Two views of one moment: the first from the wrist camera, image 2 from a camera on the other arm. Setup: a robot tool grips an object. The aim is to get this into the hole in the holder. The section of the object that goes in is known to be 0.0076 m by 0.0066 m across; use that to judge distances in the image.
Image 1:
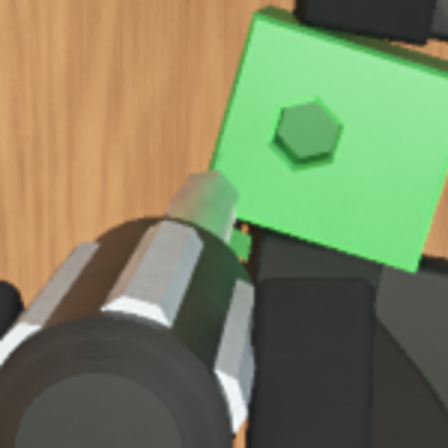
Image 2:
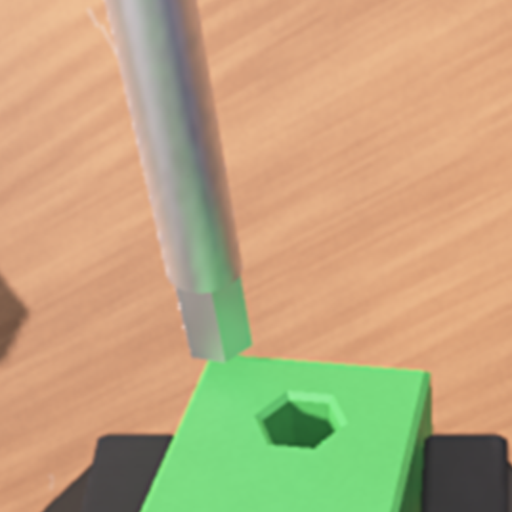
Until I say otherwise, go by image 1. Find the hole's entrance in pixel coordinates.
(304,134)
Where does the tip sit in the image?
(209,198)
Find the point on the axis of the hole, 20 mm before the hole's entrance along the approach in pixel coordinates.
(292,153)
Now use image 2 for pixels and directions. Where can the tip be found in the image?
(220,343)
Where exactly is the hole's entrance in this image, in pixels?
(300,419)
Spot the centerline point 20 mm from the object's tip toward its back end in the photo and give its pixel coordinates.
(188,186)
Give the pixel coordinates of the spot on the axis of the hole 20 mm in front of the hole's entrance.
(280,257)
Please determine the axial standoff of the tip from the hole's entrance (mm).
2.0
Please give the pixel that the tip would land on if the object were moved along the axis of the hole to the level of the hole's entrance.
(222,357)
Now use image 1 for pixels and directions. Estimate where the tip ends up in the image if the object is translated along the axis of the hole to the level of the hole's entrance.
(211,195)
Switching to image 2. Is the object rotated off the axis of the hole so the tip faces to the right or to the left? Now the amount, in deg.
1° right
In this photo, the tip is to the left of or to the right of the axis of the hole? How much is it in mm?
7.1 mm left
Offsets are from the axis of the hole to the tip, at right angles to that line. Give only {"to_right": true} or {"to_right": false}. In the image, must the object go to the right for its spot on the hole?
{"to_right": true}
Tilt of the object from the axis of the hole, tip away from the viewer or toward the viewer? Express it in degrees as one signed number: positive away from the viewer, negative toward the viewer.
3
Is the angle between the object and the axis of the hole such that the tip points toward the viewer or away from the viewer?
Away
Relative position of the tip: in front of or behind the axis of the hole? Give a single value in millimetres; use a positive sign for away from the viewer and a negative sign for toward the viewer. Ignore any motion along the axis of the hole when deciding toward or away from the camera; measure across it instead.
11.9
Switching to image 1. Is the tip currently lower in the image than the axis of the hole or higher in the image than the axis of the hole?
Lower
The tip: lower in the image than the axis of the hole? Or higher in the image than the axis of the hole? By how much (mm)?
7.6 mm lower
